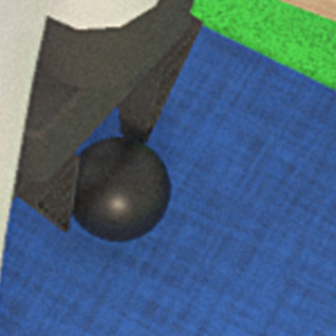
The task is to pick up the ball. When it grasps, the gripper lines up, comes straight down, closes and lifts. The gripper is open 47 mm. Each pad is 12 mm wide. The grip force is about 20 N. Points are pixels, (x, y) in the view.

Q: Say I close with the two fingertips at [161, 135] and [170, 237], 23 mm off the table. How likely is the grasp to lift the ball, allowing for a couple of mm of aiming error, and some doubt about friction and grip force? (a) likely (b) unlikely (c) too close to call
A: c
